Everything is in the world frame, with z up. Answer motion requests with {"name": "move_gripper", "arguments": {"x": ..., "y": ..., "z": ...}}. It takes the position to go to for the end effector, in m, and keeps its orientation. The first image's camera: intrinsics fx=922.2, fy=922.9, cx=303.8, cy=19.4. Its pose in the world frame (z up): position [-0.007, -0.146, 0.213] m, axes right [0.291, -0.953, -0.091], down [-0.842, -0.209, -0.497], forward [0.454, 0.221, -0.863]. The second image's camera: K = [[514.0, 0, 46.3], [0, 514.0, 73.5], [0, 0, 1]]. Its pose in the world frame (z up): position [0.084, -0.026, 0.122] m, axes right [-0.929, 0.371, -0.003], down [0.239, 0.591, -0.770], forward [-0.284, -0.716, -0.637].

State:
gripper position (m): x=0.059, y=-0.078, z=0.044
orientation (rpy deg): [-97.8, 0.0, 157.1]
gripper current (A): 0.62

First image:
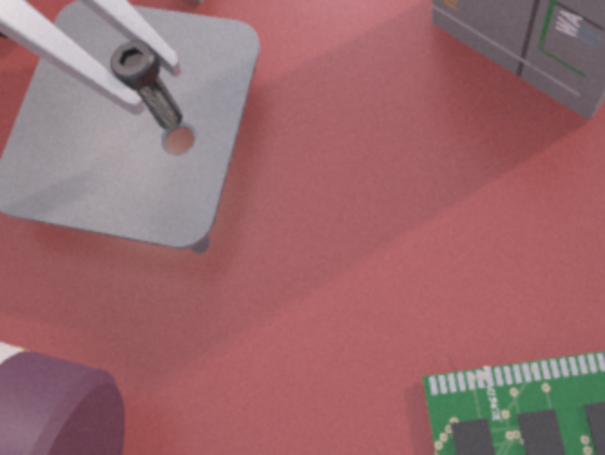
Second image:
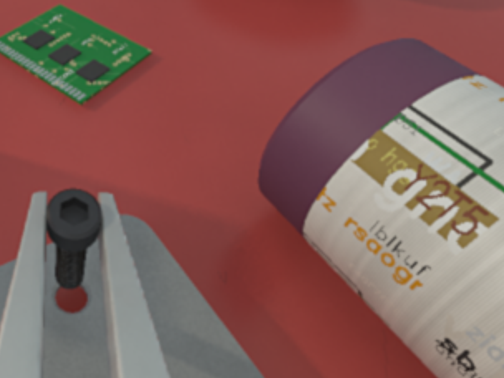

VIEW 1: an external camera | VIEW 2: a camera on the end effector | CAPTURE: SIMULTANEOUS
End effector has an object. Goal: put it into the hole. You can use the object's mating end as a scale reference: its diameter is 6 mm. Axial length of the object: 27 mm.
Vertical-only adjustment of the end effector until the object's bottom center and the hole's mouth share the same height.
{"name": "move_gripper", "arguments": {"x": 0.059, "y": -0.078, "z": 0.035}}
